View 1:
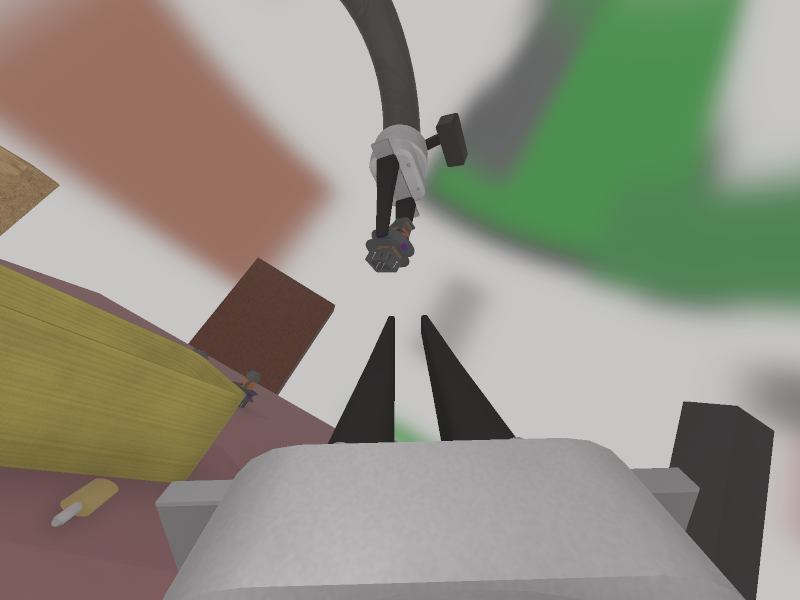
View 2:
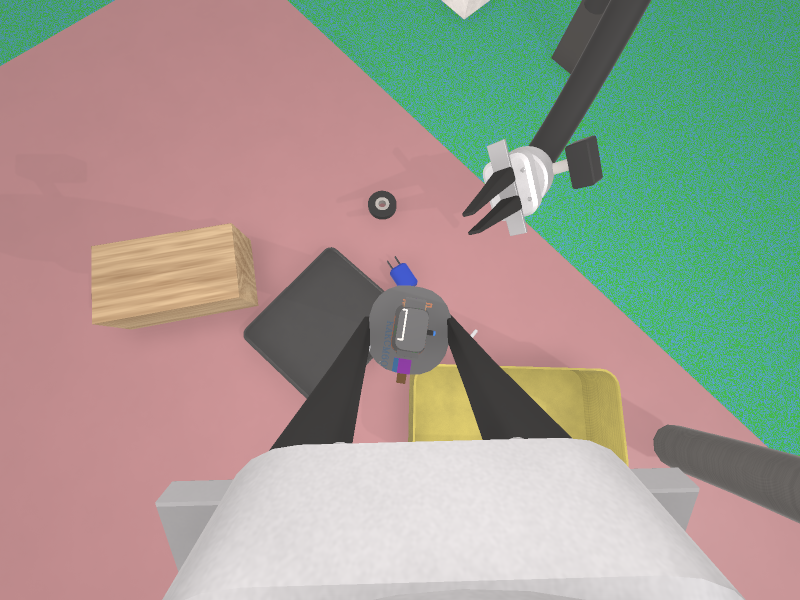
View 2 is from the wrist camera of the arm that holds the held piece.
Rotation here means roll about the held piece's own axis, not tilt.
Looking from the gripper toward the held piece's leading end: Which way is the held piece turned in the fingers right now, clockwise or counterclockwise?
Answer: clockwise
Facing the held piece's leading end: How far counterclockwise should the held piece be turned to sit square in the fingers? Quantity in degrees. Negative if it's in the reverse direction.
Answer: -10
